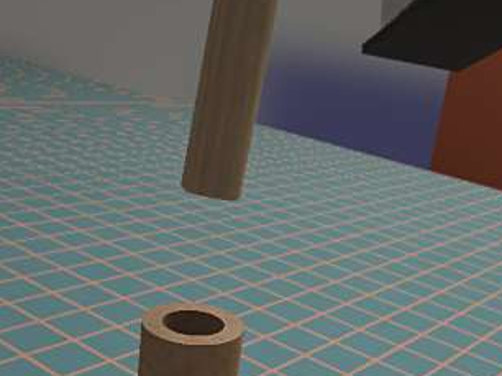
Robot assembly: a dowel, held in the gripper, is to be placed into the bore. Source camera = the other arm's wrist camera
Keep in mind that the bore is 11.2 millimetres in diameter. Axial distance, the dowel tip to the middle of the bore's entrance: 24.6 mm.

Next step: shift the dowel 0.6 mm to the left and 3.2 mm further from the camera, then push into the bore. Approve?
Not yet. Swing the dowel's back end 5° to the left and 9° nearer to the camera, pivoting on its tip. Then make that move, and push it straight in.
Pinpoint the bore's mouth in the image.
x=193, y=322
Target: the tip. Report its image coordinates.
x=210, y=195
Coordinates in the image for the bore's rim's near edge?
x=192, y=335
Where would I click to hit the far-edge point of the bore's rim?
x=194, y=310
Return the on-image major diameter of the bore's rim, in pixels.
62
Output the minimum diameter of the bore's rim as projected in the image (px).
25
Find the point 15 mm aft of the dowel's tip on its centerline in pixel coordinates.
x=227, y=102
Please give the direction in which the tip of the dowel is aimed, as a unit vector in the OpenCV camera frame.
[-0.21, 0.95, 0.21]
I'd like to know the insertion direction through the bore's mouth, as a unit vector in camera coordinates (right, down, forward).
[-0.15, 0.92, 0.37]
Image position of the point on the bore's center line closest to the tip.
x=206, y=190
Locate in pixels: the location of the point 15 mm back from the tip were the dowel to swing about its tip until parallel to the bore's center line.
x=219, y=102
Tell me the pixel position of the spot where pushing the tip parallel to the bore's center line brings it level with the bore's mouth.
x=196, y=330
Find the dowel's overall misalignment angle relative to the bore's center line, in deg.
10
